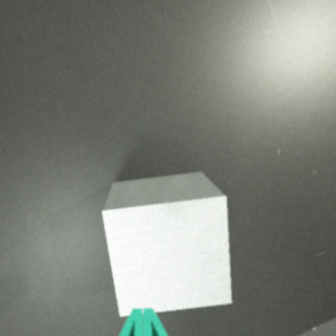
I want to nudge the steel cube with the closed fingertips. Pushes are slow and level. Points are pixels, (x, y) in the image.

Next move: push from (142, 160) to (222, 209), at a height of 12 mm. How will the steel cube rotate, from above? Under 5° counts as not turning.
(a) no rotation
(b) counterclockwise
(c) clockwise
c
